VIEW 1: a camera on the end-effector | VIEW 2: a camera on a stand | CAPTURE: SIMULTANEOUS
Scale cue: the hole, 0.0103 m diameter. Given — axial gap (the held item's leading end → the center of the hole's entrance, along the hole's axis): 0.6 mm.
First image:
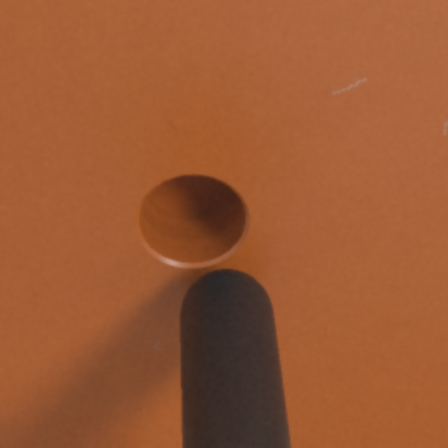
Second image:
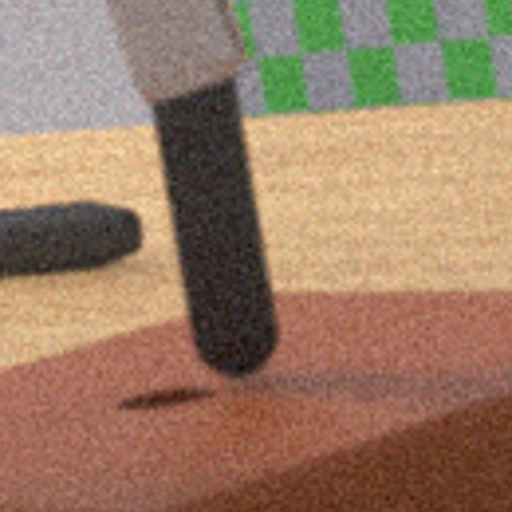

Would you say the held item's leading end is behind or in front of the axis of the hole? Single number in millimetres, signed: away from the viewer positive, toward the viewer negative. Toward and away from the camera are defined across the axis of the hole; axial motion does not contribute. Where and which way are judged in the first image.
+8
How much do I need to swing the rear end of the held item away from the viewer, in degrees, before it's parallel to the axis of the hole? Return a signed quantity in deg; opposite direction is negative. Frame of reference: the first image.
0
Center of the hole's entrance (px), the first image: [192, 222]
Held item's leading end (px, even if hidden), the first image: [224, 286]
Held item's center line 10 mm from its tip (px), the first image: [229, 357]
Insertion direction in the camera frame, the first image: [-0.02, -0.45, 0.89]
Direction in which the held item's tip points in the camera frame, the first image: [-0.01, -0.44, 0.90]
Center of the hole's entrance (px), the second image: [168, 397]
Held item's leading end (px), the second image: [242, 376]
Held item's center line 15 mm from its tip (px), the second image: [217, 230]
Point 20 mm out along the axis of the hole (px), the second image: [135, 202]
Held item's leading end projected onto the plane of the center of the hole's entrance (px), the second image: [243, 381]
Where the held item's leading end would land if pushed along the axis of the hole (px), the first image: [224, 283]
